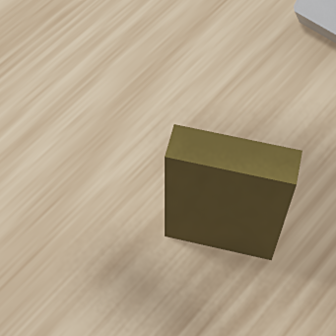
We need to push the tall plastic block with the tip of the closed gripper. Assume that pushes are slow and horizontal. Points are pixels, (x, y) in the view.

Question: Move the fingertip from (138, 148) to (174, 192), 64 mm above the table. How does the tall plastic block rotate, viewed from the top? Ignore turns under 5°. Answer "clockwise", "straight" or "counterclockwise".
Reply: counterclockwise
